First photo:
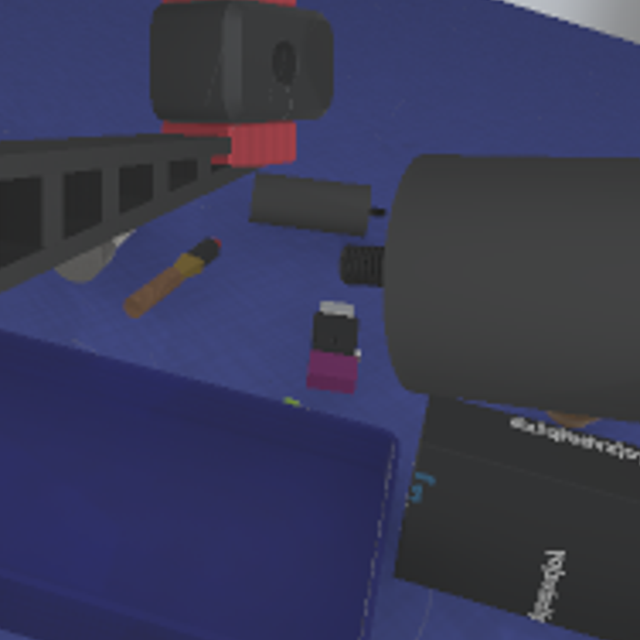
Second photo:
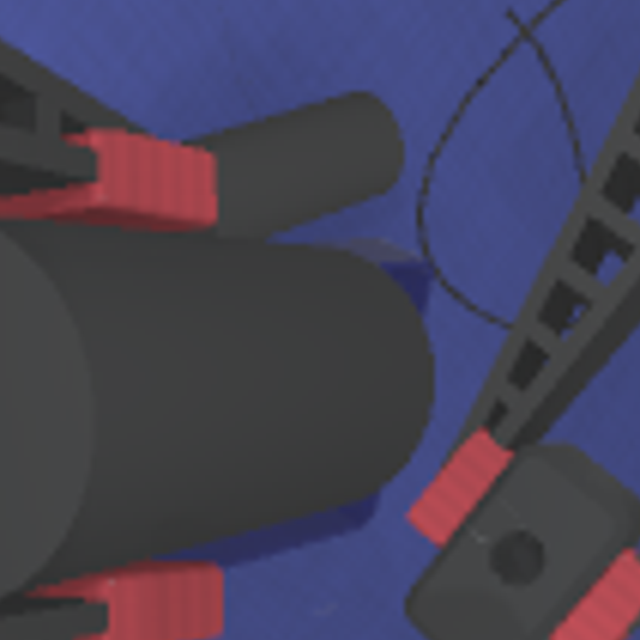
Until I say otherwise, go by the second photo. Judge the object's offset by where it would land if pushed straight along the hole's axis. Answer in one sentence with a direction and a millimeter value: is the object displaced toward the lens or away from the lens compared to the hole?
It is displaced 16.2 mm away from the lens.
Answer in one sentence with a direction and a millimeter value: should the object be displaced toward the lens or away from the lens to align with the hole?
It should be displaced 16.2 mm toward the lens.
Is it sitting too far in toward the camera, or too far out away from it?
Too far out away from it
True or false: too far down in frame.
False
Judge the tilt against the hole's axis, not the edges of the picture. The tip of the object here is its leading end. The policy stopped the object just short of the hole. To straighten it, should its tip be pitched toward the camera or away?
Its tip should be pitched away from the camera.
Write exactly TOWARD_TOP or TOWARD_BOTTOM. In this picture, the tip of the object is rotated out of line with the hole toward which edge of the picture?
TOWARD_TOP
